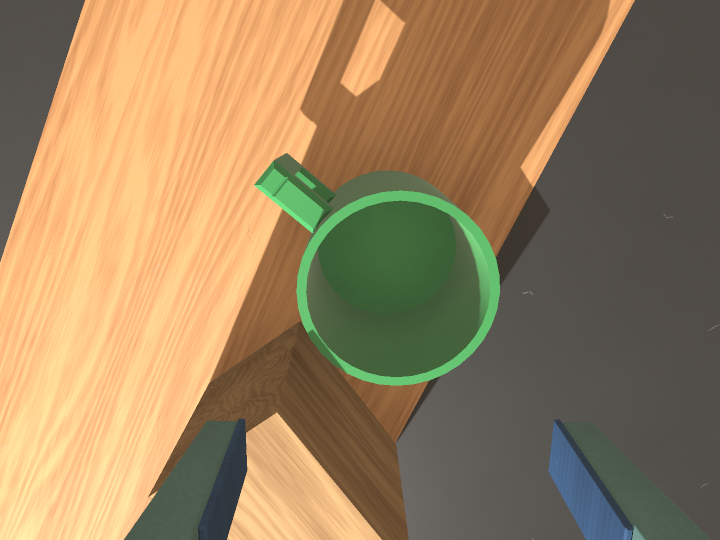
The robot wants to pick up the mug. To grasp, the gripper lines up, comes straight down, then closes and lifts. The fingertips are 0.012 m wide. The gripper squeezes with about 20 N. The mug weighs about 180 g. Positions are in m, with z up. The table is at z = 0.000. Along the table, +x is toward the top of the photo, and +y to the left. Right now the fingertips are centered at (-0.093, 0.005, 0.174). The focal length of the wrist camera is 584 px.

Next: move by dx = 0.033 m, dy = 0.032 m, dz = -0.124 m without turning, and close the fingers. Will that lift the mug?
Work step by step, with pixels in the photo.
Open fingertips: (214, 197) and (372, 198)
Their height above the table: 0.050 m
Way in: a finger hits the mug at (376, 194).
Answer: No
